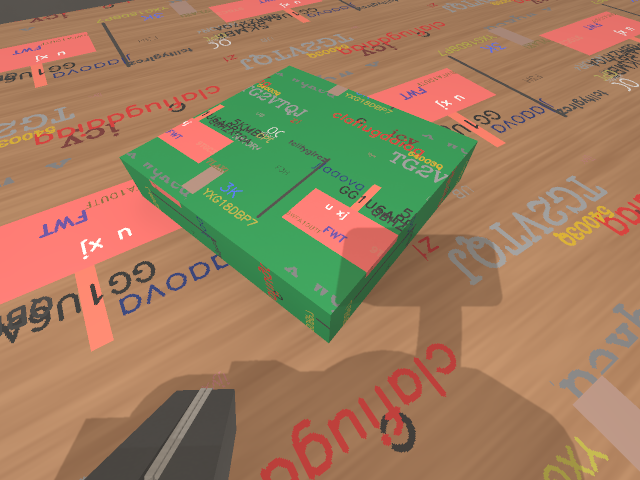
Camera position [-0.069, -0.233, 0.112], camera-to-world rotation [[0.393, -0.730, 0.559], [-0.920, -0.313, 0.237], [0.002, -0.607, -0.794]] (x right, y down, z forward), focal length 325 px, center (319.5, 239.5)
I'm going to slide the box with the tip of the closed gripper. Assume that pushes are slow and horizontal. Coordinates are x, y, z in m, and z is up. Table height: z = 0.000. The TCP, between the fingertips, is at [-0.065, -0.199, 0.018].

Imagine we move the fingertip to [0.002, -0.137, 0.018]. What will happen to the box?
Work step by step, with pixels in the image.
The push goes from [208, 407] to [177, 181].
In the image, it goes mostly up.
The center of mass is at [304, 169]. Projected to the push's height, it's at [303, 159].
The push's line passes left of the center of mass.
Pushing up, left of the center of mass, turns it clockwise.
Answer: It slides, and turns clockwise by about 15° (seen from above).

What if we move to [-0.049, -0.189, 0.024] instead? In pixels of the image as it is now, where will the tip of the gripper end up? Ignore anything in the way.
[206, 329]

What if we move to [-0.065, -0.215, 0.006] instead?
[267, 440]

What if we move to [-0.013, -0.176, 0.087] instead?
[169, 24]
